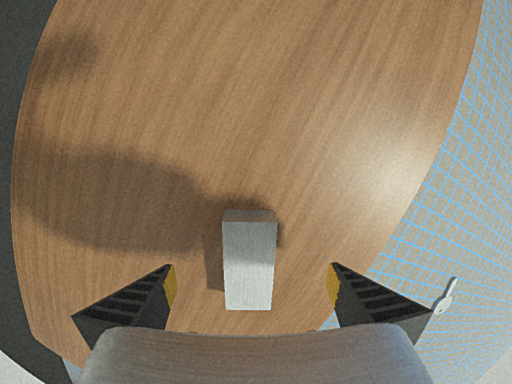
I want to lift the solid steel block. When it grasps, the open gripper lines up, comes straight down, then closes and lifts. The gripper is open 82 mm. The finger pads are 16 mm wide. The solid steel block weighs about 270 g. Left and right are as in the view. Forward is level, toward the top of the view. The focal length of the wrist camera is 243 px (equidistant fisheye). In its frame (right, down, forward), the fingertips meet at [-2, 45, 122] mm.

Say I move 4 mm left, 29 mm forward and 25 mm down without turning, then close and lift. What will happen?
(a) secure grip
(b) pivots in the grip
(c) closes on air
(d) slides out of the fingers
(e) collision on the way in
a

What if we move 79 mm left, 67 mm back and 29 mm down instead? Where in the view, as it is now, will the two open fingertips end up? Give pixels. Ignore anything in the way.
[112, 309] and [203, 320]

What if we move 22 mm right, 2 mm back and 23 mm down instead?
[220, 258] and [348, 253]

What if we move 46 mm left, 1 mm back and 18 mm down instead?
[119, 255] and [243, 260]

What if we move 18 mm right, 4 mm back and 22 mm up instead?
[202, 311] and [370, 301]

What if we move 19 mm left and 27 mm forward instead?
[134, 231] and [297, 232]

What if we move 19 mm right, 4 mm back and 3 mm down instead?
[211, 280] and [355, 273]

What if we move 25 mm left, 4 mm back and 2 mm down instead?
[137, 277] and [280, 281]

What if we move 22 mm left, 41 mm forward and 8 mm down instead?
[131, 199] and [290, 198]
